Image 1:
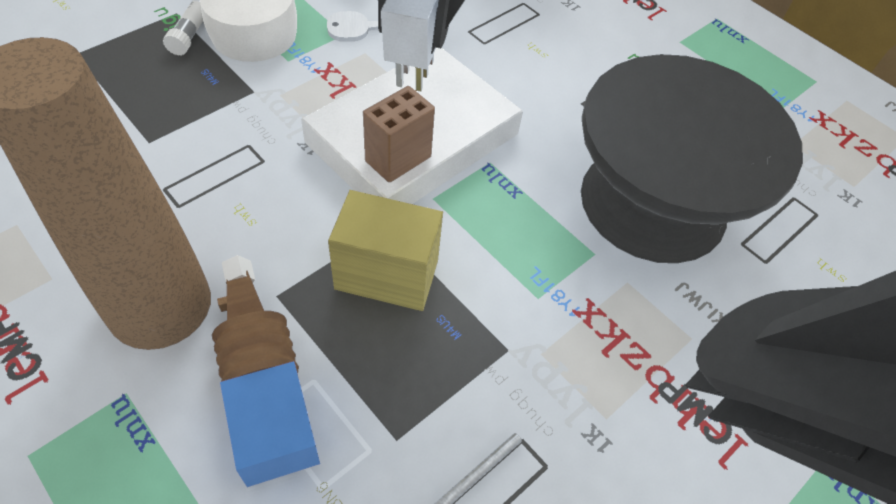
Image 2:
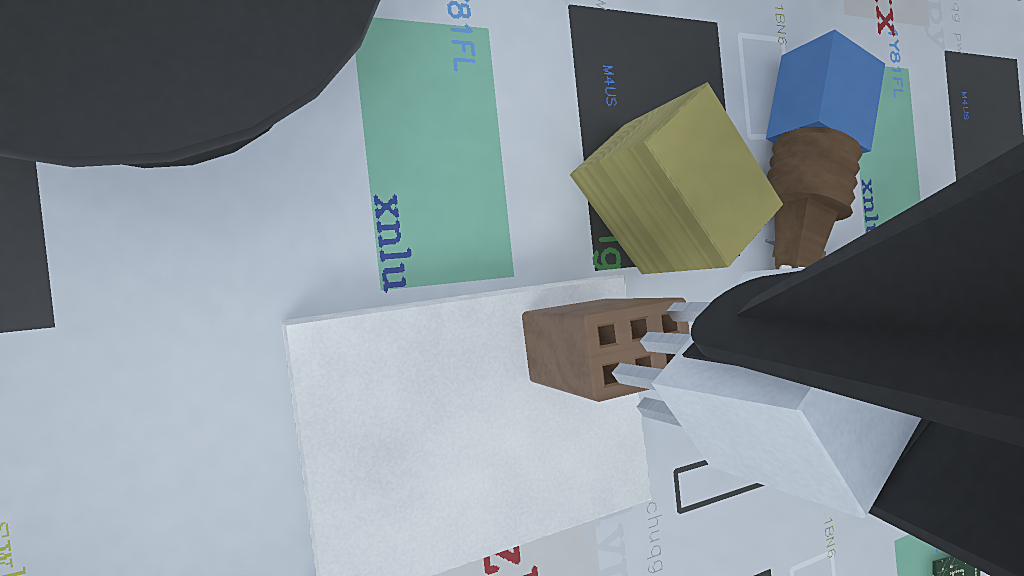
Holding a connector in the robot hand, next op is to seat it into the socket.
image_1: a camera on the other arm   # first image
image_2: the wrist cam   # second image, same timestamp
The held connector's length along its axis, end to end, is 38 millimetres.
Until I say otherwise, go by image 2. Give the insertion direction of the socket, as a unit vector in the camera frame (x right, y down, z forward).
[-0.40, 0.03, 0.92]

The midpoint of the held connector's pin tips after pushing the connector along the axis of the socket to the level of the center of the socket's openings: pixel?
(611, 351)

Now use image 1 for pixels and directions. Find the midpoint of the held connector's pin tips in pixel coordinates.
(415, 73)

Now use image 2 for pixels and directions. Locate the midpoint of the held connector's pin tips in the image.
(659, 358)

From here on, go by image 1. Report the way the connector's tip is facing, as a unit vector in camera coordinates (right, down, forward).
[-0.02, 0.53, 0.85]

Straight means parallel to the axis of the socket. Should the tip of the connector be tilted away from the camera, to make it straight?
No

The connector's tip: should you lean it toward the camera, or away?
toward

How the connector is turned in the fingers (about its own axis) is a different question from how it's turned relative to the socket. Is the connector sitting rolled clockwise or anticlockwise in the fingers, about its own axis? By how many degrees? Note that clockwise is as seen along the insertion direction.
0.2 degrees anticlockwise

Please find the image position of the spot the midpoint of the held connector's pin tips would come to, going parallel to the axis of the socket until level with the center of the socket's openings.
(414, 101)

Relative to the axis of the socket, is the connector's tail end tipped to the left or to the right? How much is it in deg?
2.3 degrees left

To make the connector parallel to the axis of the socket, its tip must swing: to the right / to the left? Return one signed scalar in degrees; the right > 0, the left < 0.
-2.3

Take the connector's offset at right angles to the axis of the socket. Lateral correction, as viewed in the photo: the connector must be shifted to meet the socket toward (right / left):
Left

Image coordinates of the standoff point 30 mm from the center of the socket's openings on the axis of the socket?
(400, 50)

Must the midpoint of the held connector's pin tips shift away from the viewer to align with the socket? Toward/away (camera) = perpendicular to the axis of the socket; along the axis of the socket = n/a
no

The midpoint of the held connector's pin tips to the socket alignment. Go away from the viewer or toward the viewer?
toward

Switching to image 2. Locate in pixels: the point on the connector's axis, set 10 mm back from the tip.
(701, 363)

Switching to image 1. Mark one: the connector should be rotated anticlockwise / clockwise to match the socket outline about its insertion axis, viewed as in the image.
clockwise

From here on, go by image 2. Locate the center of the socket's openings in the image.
(642, 347)

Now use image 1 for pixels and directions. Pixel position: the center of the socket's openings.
(399, 108)

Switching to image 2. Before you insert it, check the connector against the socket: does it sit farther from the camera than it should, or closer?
Closer

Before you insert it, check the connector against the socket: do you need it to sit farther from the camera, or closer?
Farther
